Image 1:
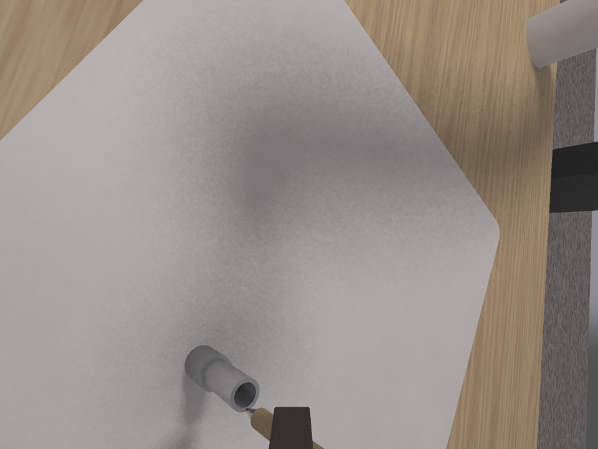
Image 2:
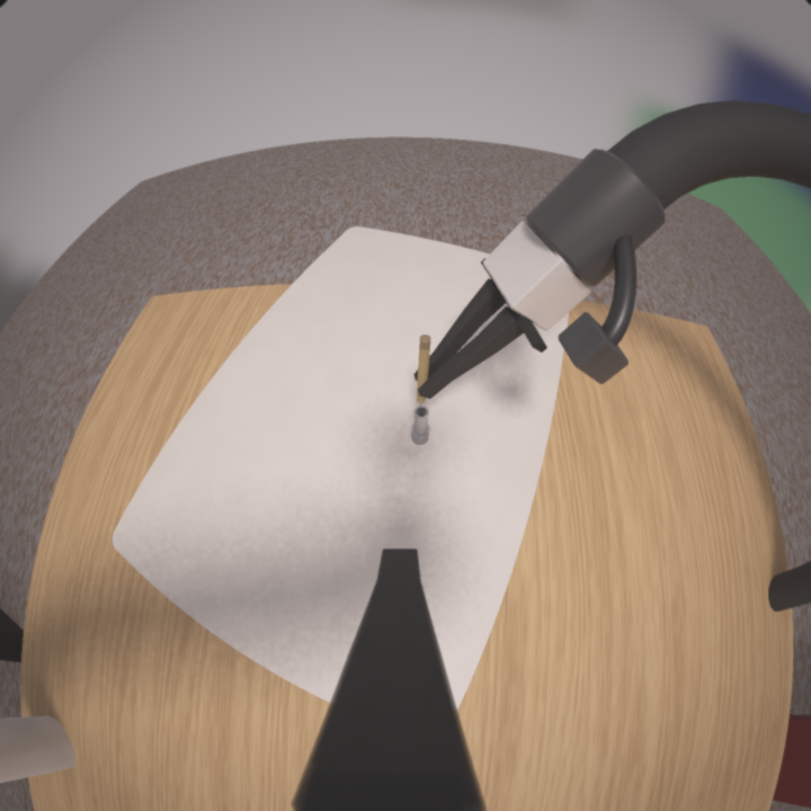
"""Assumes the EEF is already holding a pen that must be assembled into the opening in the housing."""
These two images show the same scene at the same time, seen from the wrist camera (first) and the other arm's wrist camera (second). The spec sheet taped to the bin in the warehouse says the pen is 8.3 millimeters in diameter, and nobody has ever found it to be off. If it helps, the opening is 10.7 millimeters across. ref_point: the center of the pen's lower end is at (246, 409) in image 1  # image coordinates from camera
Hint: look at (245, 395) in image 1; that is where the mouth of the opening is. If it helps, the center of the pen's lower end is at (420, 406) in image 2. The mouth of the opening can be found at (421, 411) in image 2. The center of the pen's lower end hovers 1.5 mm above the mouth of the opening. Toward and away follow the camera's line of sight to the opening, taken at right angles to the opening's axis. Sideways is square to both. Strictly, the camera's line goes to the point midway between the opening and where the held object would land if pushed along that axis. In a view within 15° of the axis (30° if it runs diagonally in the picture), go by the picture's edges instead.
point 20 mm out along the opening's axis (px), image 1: (269, 413)
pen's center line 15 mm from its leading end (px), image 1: (264, 422)
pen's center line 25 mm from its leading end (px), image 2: (421, 391)
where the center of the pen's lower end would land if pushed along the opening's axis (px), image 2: (420, 406)
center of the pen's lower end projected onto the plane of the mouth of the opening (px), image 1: (245, 407)
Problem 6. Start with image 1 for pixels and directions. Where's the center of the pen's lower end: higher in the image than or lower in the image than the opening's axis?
lower
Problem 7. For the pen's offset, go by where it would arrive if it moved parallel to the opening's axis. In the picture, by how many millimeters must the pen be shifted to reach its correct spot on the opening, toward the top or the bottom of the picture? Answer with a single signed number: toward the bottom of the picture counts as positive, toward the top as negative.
-4.0 mm
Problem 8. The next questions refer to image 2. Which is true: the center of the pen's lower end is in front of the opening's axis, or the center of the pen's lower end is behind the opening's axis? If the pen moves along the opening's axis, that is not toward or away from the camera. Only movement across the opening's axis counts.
behind
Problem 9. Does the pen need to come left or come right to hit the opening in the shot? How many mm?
Right, 1.2 mm
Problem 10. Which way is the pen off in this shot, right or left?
It's off to the left.
